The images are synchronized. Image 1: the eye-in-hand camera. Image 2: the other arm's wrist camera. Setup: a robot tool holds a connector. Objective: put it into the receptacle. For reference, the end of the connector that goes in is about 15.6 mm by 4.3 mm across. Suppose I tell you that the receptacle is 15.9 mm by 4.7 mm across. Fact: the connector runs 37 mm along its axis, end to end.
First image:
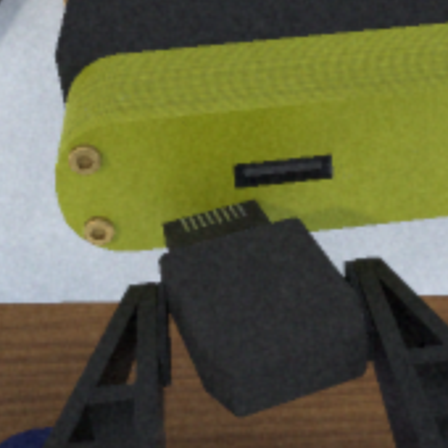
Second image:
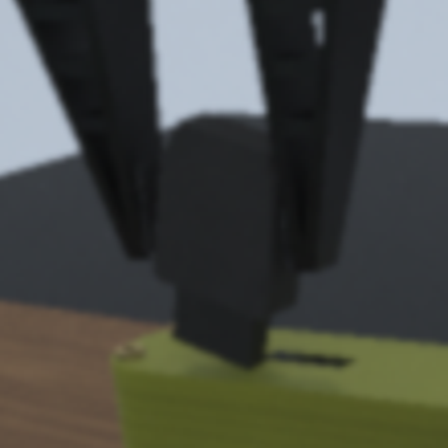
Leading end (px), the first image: (210, 220)
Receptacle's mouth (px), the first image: (283, 171)
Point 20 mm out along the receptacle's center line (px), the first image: (302, 248)
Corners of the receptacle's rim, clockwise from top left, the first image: (232, 164), (332, 154), (332, 178), (235, 188)
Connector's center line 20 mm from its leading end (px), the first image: (254, 296)
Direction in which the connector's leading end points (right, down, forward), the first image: [-0.37, -0.47, 0.80]
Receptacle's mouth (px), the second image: (307, 359)
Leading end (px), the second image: (218, 352)
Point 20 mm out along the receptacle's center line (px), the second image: (293, 235)
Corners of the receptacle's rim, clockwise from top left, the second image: (258, 359), (276, 350), (358, 358), (341, 368)
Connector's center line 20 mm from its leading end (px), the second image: (229, 234)
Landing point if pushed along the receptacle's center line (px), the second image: (219, 365)
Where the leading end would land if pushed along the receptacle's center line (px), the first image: (209, 213)

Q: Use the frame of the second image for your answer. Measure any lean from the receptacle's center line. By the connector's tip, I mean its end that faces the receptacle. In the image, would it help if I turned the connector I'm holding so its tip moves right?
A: Yes

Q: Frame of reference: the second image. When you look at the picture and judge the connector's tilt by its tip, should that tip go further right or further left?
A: The tip should go further right.

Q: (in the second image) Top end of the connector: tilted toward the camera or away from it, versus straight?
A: Toward

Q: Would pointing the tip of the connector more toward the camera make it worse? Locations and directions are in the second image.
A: No

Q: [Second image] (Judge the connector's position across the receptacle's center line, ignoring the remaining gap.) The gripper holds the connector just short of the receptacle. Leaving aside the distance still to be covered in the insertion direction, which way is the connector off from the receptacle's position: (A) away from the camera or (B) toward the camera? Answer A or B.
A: A

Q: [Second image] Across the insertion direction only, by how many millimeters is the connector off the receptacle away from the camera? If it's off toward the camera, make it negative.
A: +2.8 mm

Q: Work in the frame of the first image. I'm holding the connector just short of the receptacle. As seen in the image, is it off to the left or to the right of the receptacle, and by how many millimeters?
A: To the left, 13.0 mm

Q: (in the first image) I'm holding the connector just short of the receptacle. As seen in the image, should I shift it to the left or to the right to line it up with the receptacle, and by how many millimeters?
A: To the right, 13.0 mm
